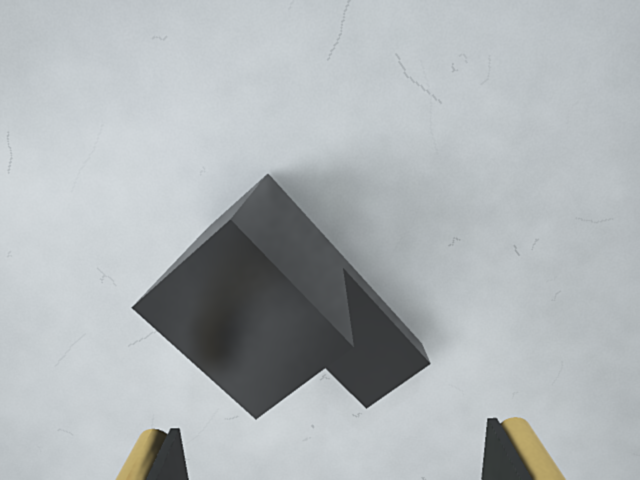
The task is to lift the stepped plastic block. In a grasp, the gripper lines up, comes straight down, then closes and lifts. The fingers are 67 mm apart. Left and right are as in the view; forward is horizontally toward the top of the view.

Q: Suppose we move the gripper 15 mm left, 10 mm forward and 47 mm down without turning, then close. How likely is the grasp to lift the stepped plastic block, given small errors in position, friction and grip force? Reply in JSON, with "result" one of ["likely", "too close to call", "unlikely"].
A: {"result": "too close to call"}

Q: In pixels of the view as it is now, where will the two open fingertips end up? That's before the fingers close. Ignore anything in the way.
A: (181, 316) and (385, 308)

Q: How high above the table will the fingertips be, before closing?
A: 49 mm
